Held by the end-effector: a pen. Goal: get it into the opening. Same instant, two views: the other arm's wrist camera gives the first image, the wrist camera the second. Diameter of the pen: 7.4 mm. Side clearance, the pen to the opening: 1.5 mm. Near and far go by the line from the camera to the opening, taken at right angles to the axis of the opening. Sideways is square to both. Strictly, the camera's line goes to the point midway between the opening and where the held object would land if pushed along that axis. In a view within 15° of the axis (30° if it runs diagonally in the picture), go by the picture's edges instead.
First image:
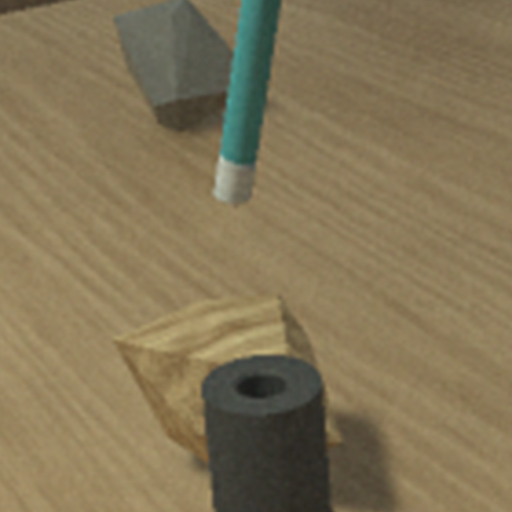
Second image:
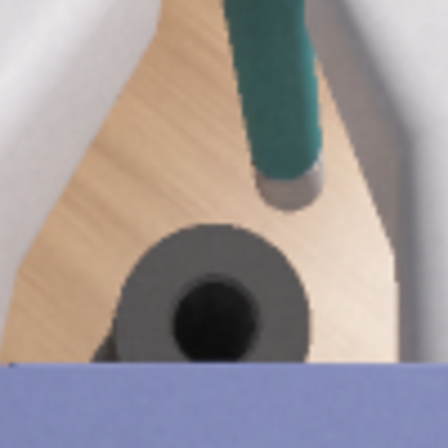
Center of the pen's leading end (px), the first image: (232, 199)
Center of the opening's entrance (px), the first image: (261, 383)
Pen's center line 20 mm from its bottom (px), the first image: (245, 107)
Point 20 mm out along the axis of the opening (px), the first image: (254, 295)
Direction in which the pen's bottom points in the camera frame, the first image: [-0.11, 0.89, 0.44]
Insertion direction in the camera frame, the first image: [0.10, 0.93, 0.35]
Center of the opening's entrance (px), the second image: (214, 322)
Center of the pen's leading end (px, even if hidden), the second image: (290, 180)
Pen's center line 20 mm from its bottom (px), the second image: (279, 97)
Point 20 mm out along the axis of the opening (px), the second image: (238, 266)
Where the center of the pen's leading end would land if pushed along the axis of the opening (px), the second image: (232, 311)
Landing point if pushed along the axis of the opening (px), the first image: (248, 385)
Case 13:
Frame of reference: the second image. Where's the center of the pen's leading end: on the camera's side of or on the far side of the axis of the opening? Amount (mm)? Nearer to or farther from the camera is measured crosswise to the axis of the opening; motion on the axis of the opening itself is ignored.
2.2 mm to the far side
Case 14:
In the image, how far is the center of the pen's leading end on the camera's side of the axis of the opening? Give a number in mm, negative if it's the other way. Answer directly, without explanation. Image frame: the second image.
-2.2
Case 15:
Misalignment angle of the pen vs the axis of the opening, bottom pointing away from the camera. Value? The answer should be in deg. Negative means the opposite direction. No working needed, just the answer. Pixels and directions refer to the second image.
+6
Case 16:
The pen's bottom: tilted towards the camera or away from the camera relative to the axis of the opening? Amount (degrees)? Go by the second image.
6 deg away
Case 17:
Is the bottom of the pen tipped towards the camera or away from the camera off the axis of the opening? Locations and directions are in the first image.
Away
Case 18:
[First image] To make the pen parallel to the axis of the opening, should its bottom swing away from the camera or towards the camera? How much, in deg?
6 deg towards
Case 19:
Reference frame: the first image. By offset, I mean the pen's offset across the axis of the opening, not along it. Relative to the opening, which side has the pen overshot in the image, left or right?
Left
